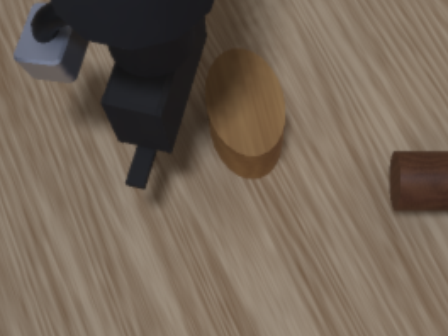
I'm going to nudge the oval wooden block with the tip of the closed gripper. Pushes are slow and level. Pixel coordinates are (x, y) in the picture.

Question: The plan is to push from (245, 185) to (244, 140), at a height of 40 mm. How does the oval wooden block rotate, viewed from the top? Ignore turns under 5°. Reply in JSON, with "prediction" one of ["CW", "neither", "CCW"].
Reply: {"prediction": "neither"}
